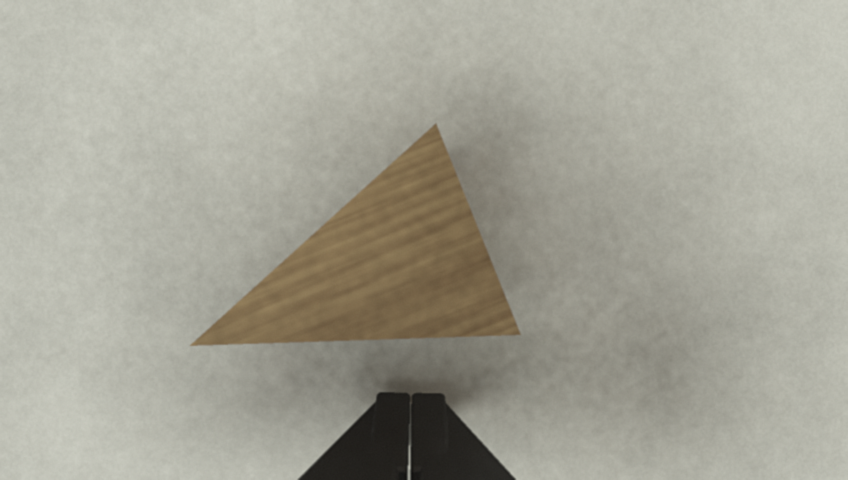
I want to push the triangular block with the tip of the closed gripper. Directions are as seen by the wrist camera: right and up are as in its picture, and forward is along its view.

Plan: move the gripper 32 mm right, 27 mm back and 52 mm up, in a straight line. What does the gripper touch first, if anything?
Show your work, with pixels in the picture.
Path of the gripper's tip: (410, 419) to (628, 121)
Height above the table: 6 mm to 34 mm
After 21 mm, a finger hits the triangular block at (434, 314).
Answer: The triangular block

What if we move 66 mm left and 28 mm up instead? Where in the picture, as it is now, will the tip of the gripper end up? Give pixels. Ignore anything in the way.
(68, 277)

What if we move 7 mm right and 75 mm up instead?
(448, 34)

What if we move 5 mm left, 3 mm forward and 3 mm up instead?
(386, 397)
